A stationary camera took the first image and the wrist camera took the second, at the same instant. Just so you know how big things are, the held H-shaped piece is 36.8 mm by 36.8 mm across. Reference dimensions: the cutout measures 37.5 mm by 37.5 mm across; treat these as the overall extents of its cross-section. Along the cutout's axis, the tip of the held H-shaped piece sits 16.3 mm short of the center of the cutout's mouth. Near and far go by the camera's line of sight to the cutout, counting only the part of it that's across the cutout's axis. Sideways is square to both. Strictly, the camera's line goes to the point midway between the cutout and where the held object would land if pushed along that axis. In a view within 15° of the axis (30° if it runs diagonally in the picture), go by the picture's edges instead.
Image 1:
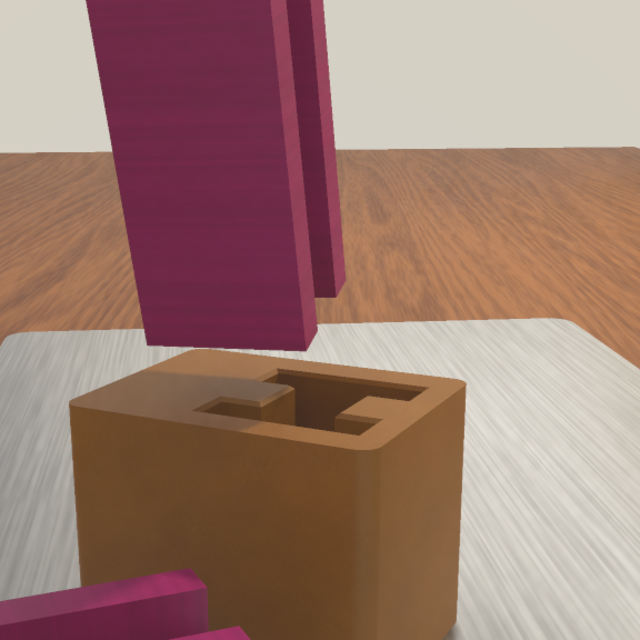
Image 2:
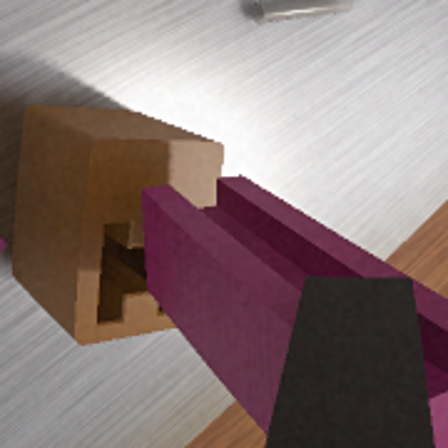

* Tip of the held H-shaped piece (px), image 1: (249, 312)
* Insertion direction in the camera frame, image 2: [-0.77, -0.26, 0.58]
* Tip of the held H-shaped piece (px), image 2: (194, 232)
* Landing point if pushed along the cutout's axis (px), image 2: (168, 217)
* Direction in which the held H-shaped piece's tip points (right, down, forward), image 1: [0.11, 0.86, 0.50]

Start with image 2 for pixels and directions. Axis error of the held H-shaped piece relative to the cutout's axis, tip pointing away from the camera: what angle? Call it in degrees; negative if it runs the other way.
11.4

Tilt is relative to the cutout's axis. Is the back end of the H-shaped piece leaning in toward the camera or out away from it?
toward

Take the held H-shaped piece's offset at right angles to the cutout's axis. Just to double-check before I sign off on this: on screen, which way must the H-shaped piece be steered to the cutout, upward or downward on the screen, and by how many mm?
Downward, 20.8 mm
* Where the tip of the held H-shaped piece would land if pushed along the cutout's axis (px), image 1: (250, 380)
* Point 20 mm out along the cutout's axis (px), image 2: (176, 292)
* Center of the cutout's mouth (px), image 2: (145, 270)

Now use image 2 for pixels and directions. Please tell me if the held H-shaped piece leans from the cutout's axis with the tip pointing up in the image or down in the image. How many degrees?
Up, 7.7°

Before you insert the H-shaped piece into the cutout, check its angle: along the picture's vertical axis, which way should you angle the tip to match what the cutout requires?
Down
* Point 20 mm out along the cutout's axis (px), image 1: (313, 309)
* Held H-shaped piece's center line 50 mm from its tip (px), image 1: (222, 95)
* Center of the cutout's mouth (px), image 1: (313, 398)

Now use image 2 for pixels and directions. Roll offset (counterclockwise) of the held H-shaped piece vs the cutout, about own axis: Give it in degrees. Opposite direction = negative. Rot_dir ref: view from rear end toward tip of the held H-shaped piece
10.8

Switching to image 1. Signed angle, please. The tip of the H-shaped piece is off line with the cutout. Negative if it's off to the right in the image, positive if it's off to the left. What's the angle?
-5.5°
